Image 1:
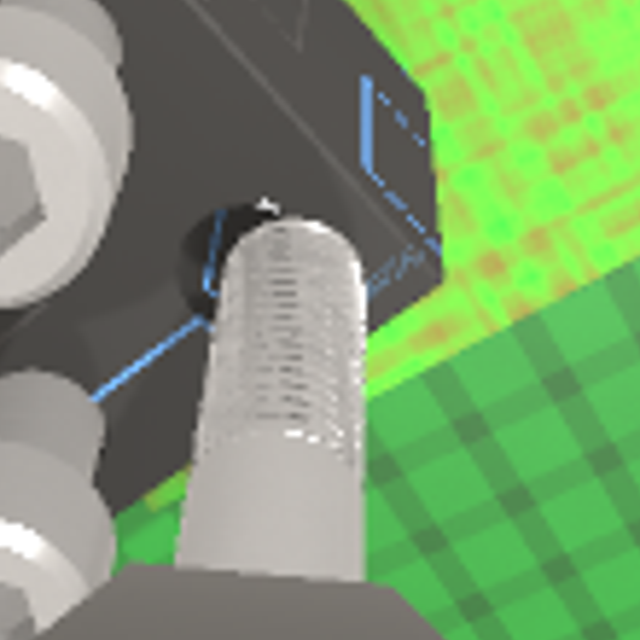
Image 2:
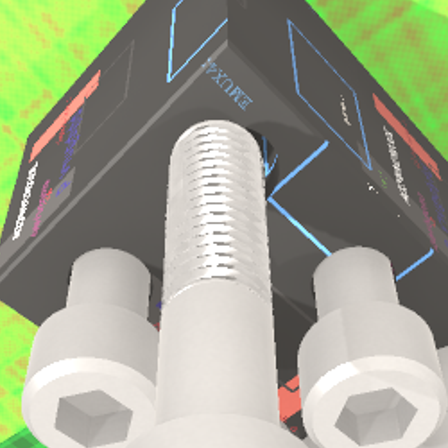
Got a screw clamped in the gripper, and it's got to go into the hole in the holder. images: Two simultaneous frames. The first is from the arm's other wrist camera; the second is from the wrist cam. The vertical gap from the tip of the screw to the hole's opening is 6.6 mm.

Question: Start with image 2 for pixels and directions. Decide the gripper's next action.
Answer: Shift the screw 3 mm to the right and 5 mm away from the viewer. Then push it straight in.
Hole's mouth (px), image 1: [248, 272]
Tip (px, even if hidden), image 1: [294, 280]
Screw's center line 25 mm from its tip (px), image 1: [284, 395]
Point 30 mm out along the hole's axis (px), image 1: [228, 406]
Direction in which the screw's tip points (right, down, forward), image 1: [0.01, -0.45, 0.89]
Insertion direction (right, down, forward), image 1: [0.01, -0.45, 0.89]
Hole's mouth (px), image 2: [232, 171]
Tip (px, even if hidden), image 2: [216, 162]
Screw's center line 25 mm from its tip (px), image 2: [216, 247]
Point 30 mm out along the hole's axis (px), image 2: [234, 271]
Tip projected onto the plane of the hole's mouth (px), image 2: [216, 142]
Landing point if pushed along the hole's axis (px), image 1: [297, 255]
